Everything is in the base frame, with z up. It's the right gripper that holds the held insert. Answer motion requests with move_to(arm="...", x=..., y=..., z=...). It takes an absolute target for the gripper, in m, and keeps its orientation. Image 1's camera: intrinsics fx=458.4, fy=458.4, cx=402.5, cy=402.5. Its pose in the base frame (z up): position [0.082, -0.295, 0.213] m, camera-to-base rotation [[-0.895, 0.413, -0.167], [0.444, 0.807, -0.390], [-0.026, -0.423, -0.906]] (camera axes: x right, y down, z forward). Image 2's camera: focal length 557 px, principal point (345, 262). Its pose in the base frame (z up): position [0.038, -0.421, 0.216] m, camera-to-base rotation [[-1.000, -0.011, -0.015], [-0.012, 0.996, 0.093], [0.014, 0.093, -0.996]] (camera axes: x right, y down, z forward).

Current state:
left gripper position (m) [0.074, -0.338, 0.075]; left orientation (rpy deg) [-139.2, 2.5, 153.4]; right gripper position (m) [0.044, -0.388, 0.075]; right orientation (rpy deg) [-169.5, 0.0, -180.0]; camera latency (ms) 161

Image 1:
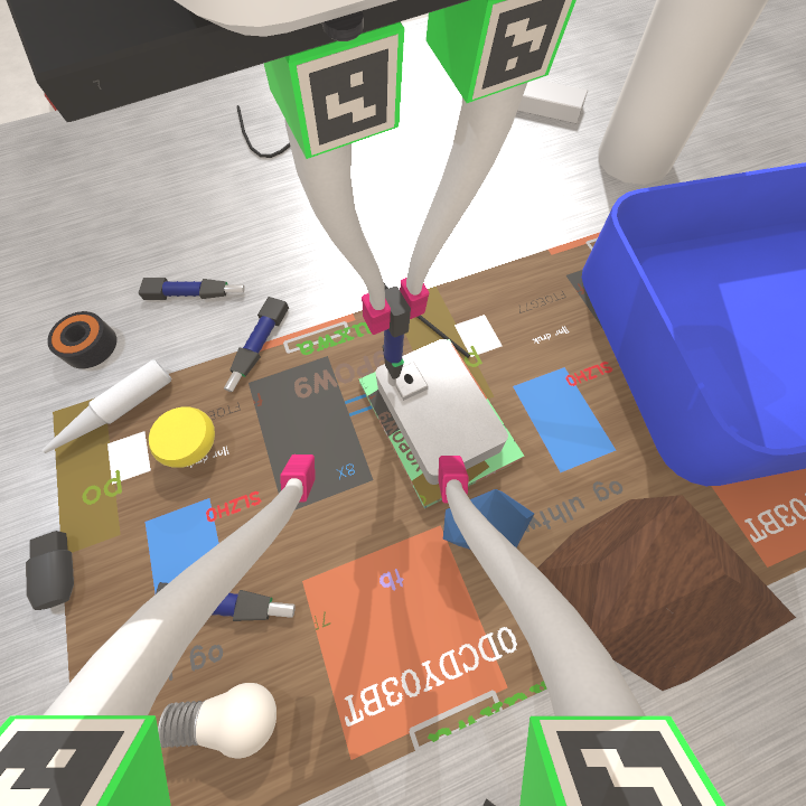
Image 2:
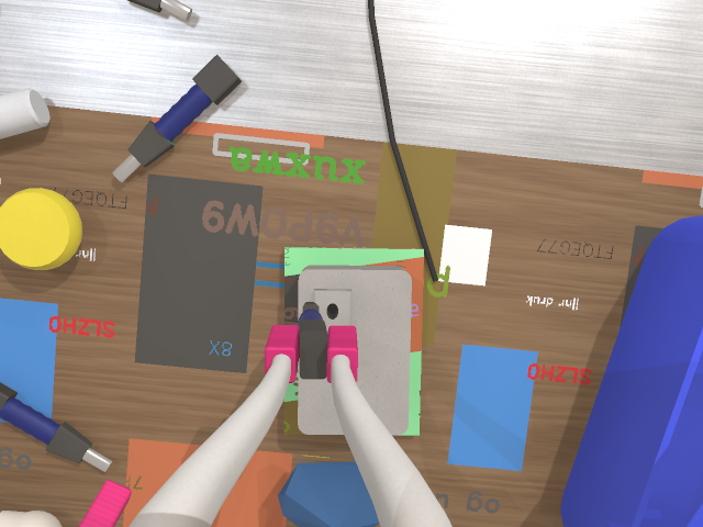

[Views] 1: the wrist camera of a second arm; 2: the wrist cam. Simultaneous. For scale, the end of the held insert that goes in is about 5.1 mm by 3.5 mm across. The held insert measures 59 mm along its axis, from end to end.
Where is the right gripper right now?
[0.044, -0.388, 0.075]
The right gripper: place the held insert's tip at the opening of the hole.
move_to(arm="right", x=0.036, y=-0.387, z=0.073)
